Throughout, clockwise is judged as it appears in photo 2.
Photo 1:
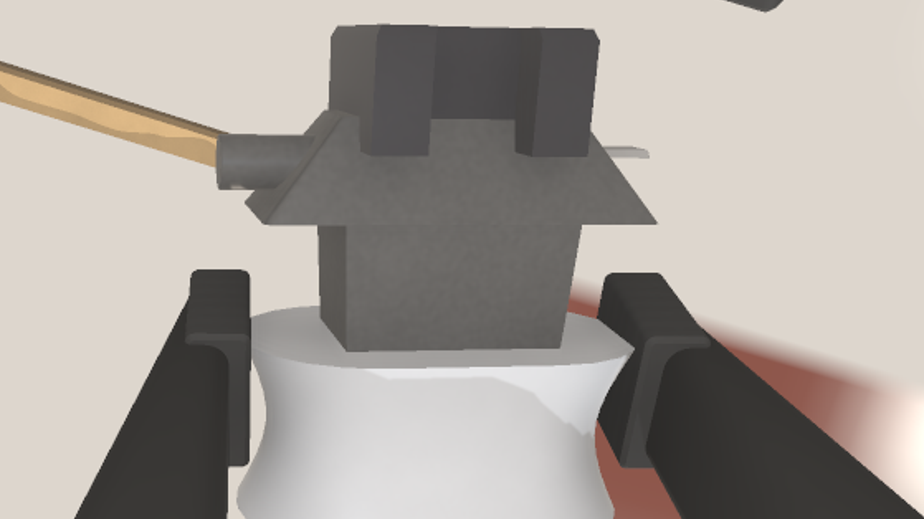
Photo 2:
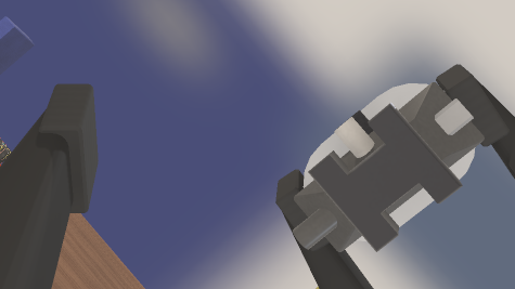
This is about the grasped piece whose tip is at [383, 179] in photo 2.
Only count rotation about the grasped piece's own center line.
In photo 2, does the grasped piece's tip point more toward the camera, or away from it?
toward
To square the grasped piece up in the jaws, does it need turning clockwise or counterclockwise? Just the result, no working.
clockwise
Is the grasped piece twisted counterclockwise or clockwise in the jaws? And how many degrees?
counterclockwise, 7°
